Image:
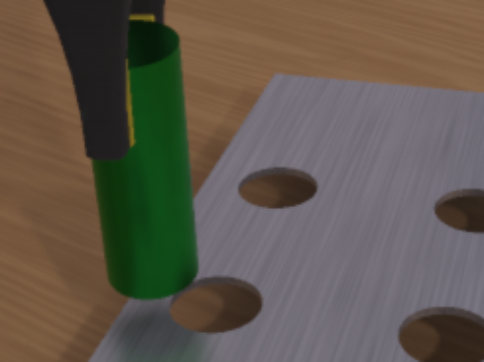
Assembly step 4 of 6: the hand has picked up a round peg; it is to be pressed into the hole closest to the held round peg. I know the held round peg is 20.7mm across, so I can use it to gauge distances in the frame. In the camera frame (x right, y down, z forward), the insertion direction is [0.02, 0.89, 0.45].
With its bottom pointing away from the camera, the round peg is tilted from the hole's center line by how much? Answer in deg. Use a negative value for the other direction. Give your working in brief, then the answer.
If it were straight, the round peg would be seen about 56° from end-on
It's seen about 51° from end-on
Its back end leans 56 - 51 = 5° closer to the camera, so its bottom points farther from the camera
So: +5
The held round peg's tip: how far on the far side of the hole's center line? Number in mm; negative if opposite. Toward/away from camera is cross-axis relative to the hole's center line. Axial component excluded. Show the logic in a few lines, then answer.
Bottom at (153, 269), hole at (216, 303)
Gap along the axis ≈ 8.6 mm
Pushed straight in, it lands at (156, 300)
Its miss has a component of 9.2 px farther from the camera
Scale that way ≈ 2.6 px/mm
Offset = 9.2 / 2.6 = 3.5 mm
So: +3.5
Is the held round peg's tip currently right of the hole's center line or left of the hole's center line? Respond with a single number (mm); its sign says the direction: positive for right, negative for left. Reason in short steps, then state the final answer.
Bottom at (153, 269), hole at (216, 303)
Gap along the axis ≈ 8.6 mm
Pushed straight in, it lands at (156, 300)
Its miss has a component of 59.4 px left
Scale that way ≈ 4.39 px/mm
Offset = 59.4 / 4.39 = 13.5 mm
So: -13.5
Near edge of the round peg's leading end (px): (154, 299)
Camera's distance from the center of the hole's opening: 26.6 cm
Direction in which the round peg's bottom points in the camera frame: [0.02, 0.86, 0.52]
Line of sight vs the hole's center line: 54 deg
